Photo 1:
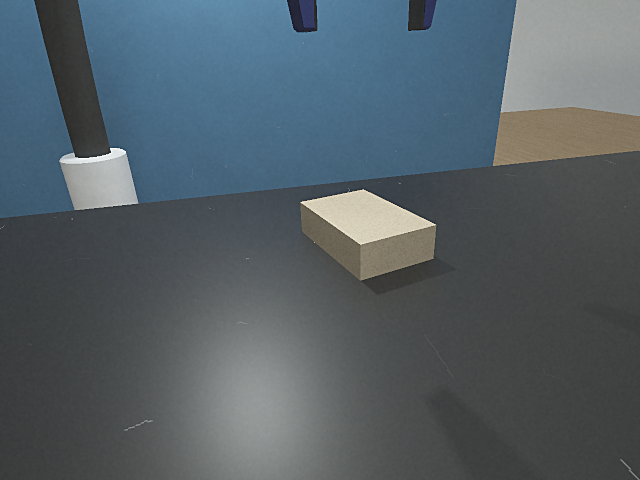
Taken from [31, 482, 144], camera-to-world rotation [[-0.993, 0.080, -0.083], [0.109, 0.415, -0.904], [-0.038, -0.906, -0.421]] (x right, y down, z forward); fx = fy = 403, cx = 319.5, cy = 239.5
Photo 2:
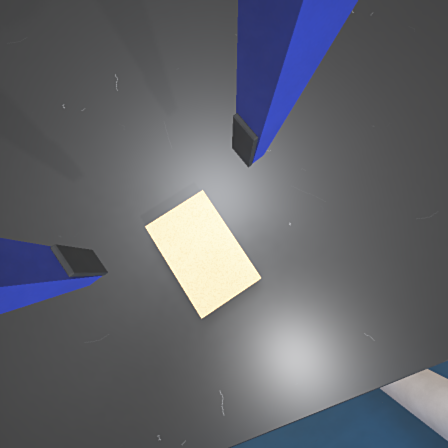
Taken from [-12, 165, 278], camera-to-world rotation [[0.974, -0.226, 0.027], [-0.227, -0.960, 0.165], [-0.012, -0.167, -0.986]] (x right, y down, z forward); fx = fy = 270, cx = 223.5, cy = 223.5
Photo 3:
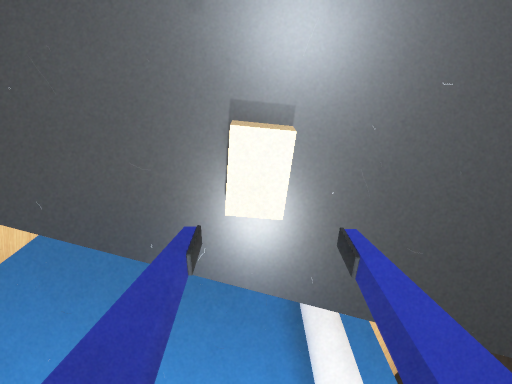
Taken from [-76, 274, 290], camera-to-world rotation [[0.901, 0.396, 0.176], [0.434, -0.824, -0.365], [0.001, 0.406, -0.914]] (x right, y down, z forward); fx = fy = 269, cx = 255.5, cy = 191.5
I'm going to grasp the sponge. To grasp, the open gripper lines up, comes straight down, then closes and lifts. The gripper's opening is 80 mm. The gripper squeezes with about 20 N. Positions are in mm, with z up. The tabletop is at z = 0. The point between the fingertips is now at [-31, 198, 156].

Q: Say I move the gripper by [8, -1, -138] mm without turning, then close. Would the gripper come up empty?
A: Yes.
